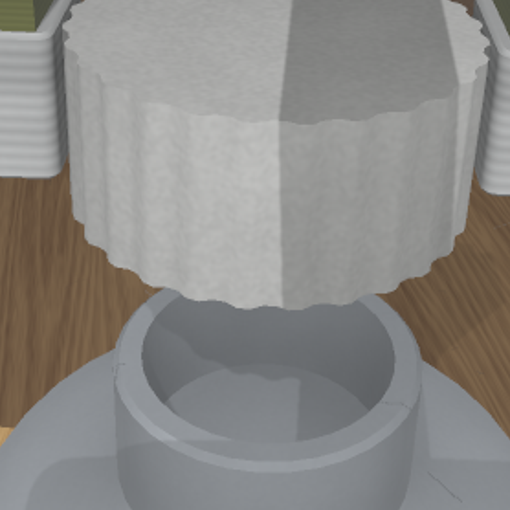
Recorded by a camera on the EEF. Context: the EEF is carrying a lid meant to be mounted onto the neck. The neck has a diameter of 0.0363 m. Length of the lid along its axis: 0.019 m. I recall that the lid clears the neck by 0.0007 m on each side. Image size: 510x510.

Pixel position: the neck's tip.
[268, 349]
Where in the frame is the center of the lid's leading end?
[270, 186]
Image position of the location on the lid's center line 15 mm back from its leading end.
[275, 61]
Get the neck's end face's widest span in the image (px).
297 px
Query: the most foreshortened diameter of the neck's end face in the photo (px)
199 px
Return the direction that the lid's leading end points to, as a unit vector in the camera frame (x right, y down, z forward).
[-0.05, 0.90, 0.43]
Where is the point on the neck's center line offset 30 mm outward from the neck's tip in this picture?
[277, 124]
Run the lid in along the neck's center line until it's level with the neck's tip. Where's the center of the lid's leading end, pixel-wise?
[264, 349]
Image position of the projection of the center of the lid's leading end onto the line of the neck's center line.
[275, 186]
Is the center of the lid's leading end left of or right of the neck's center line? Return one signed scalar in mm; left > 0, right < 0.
0.5
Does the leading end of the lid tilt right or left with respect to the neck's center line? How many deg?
0 deg
